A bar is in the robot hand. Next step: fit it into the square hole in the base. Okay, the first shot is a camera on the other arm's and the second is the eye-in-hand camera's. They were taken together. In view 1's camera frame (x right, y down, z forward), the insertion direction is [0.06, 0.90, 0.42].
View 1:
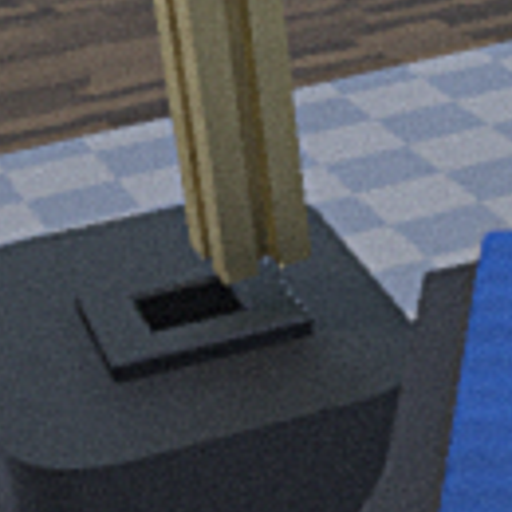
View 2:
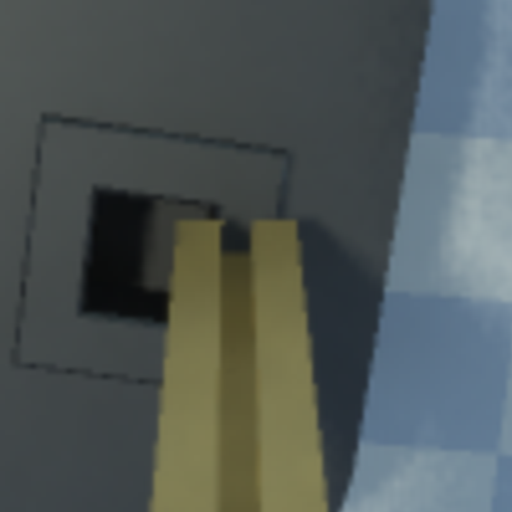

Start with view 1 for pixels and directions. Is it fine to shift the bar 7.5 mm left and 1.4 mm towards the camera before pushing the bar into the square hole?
No. Tilt the bar's tail end 7.7 degrees away from the camera, pivoting on its tip. Twist it 8.2 degrees clockwise, as seen from its tail end. Then make that move, and guide it straight in.
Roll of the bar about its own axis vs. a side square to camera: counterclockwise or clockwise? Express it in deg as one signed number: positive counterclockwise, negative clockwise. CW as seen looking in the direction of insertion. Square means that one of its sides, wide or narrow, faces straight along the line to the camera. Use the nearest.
20.2
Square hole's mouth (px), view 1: (189, 302)
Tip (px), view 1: (251, 251)
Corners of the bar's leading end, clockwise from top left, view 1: (191, 245), (273, 219), (312, 257), (227, 284)
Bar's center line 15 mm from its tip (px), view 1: (235, 131)
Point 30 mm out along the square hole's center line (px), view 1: (144, 41)
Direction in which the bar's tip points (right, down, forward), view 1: [0.01, 0.85, 0.53]
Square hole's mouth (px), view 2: (148, 261)
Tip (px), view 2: (236, 279)
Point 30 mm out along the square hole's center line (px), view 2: (144, 314)
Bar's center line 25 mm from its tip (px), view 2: (237, 370)
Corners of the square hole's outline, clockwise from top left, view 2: (97, 192), (216, 209), (199, 328), (82, 311)
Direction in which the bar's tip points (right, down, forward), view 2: [0.01, -0.46, 0.89]
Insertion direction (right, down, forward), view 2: [-0.02, -0.33, 0.94]
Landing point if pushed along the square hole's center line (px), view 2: (235, 272)
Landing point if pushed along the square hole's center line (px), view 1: (256, 285)
